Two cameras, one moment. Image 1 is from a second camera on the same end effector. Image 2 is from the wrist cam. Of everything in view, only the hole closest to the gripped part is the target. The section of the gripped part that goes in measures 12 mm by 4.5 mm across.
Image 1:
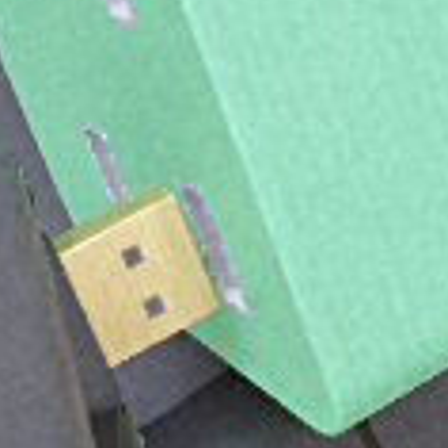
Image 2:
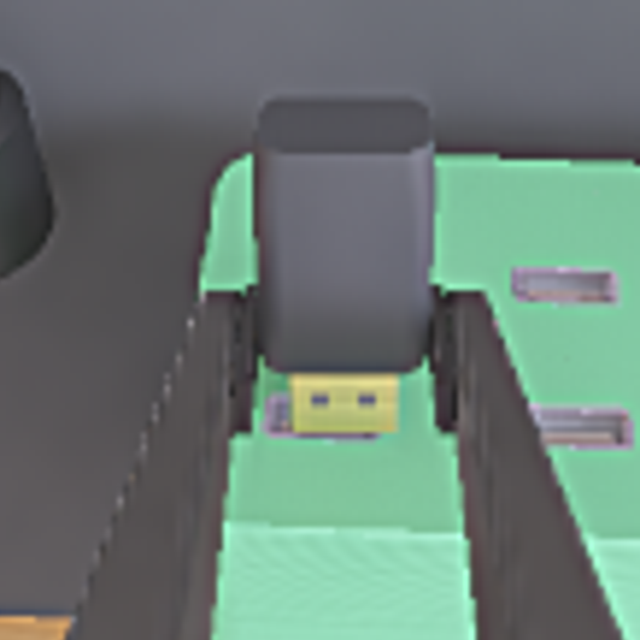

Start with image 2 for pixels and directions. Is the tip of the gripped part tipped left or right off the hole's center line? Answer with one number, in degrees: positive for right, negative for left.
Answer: 0
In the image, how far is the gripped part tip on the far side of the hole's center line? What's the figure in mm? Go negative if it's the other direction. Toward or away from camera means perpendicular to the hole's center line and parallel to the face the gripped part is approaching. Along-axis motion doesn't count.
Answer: -2.3
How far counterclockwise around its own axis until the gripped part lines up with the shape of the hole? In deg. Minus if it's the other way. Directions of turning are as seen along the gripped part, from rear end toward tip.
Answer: -3
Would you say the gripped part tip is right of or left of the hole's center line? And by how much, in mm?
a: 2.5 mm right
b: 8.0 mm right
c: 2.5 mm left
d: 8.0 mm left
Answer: a
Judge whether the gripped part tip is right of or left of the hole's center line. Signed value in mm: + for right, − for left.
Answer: 2.5
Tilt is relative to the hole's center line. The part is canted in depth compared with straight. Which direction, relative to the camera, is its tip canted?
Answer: Toward the camera
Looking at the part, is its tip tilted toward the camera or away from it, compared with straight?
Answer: toward
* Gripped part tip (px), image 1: (189, 245)
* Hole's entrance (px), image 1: (213, 248)
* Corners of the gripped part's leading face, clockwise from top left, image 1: (156, 181), (174, 193), (222, 308), (203, 293)
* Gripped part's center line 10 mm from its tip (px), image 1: (93, 297)
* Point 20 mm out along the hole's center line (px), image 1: (27, 355)
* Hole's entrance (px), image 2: (322, 417)
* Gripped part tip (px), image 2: (343, 418)
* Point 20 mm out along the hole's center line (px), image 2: (320, 300)
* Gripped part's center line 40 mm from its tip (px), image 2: (344, 142)
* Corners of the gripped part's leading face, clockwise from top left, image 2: (292, 404), (394, 404), (395, 433), (291, 433)
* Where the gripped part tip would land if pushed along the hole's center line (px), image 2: (343, 433)
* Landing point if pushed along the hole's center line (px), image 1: (214, 230)
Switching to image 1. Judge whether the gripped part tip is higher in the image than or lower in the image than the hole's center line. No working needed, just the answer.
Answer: Higher
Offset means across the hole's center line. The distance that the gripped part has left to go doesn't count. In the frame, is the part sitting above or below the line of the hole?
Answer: Above
